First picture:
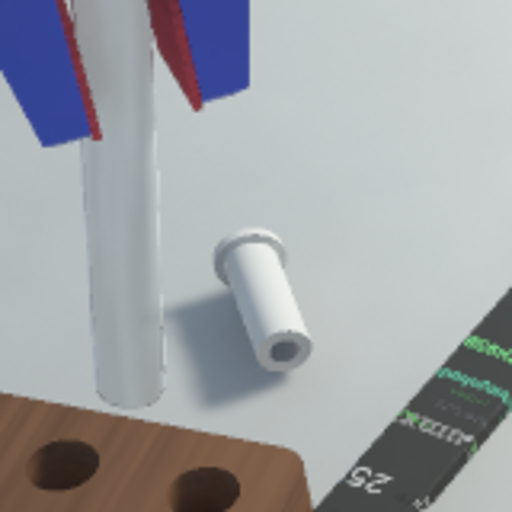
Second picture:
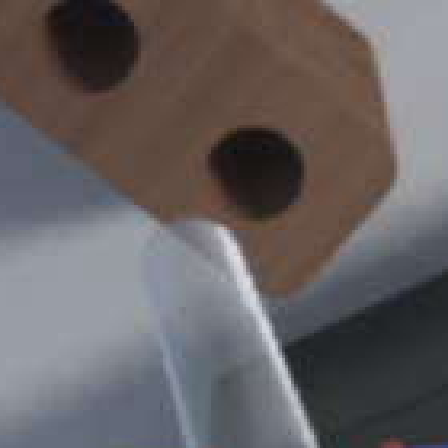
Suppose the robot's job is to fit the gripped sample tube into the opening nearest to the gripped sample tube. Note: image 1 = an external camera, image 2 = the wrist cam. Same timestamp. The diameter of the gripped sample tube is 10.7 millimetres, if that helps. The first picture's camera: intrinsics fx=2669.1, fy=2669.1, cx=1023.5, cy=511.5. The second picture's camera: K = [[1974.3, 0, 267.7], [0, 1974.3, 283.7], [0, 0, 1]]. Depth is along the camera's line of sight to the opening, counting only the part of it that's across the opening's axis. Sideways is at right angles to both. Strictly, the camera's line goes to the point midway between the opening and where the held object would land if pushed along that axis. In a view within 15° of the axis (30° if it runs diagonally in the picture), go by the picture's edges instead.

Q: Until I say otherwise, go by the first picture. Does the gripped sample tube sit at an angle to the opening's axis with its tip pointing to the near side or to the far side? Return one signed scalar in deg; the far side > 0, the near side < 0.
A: -0.3
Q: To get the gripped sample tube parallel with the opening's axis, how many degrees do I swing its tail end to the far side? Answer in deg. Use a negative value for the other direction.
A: -0.3
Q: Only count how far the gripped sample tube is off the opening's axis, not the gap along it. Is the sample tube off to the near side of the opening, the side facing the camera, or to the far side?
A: near
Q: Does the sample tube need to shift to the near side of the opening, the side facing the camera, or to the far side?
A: far
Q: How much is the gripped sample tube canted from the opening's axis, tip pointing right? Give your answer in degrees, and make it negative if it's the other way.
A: -8.7
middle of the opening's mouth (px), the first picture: (203, 492)
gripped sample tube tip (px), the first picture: (130, 388)
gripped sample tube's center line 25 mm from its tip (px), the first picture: (124, 268)
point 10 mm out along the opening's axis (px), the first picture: (192, 451)
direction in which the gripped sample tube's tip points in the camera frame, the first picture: [-0.19, 0.71, 0.68]
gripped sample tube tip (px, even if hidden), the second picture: (190, 262)
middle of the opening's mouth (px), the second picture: (254, 174)
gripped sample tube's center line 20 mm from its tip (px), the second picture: (214, 337)
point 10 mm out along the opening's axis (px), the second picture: (254, 202)
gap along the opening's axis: 0.028 m
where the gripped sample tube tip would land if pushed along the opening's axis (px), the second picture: (197, 177)
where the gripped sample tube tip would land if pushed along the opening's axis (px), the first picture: (163, 507)
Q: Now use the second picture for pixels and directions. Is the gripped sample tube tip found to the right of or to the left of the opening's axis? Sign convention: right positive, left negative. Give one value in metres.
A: -0.007
